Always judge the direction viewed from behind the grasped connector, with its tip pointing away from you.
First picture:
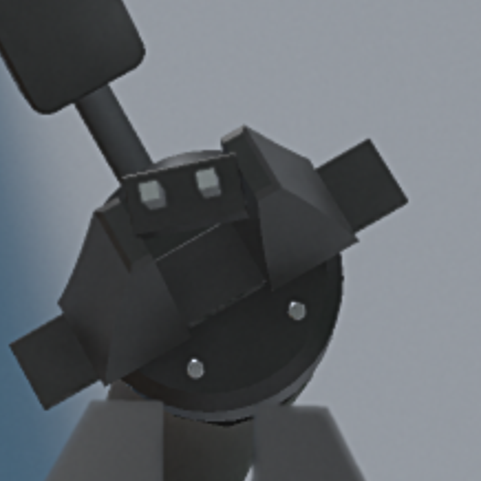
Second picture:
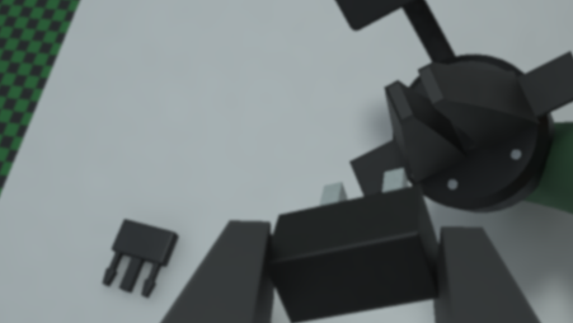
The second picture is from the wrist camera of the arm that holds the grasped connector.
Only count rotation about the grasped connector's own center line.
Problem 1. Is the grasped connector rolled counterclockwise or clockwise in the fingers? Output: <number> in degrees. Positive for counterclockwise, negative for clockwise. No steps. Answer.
19
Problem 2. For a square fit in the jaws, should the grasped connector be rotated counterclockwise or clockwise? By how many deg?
19° clockwise
